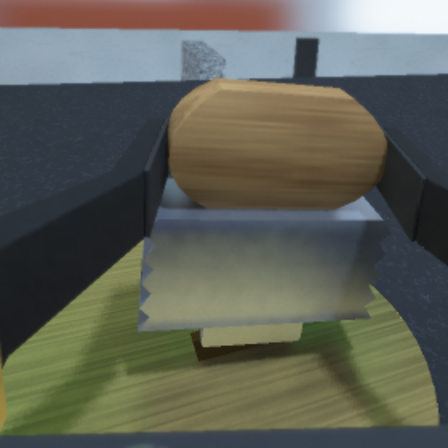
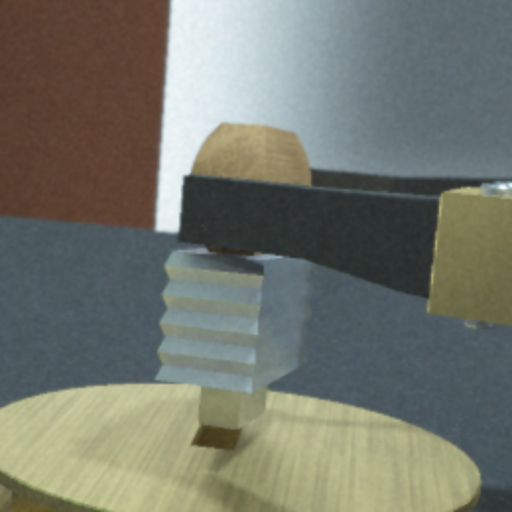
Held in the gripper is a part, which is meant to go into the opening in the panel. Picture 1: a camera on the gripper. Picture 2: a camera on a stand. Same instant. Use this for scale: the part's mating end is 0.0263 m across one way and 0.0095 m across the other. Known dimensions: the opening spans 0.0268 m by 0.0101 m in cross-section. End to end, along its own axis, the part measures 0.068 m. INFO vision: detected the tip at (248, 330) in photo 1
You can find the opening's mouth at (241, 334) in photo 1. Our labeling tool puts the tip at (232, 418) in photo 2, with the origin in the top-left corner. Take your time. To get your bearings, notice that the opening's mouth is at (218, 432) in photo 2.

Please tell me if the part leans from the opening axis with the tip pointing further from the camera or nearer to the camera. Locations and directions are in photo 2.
Nearer

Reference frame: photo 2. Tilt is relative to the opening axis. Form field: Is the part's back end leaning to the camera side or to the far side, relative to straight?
The back end leans 4° to the far side.

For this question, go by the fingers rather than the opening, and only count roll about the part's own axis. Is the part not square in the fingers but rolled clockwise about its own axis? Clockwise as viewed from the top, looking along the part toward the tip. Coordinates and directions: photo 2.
No

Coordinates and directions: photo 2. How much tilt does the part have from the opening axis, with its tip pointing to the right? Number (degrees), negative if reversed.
-1

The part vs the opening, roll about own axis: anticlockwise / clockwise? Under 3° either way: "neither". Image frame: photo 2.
Clockwise

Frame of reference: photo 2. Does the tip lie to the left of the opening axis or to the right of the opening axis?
Right

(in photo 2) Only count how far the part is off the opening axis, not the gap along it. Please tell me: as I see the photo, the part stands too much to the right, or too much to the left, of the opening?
Too much to the right
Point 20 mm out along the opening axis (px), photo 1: (245, 272)
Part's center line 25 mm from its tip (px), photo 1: (260, 249)
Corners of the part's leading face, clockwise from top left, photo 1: (200, 321), (288, 316), (296, 340), (203, 347)
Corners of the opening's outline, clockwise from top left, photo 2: (204, 416), (245, 421), (233, 450), (189, 445)
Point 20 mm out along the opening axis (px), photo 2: (225, 350)
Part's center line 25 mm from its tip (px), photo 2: (242, 313)
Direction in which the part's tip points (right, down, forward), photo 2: [-0.08, 0.99, 0.14]
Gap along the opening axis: 4 mm
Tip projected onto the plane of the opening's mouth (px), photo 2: (231, 433)
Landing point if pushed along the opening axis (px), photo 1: (247, 342)

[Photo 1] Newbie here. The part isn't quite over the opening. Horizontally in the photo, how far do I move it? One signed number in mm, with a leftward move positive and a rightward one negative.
+2 mm

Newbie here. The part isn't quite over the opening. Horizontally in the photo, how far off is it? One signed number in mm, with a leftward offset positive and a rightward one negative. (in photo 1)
-2 mm

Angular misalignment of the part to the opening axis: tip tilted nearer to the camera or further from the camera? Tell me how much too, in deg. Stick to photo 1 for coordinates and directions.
Nearer, 1°

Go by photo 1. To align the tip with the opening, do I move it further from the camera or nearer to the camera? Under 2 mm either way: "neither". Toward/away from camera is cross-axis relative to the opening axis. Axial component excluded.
Further

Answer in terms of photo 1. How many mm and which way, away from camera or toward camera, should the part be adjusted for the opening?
3 mm away from the camera.
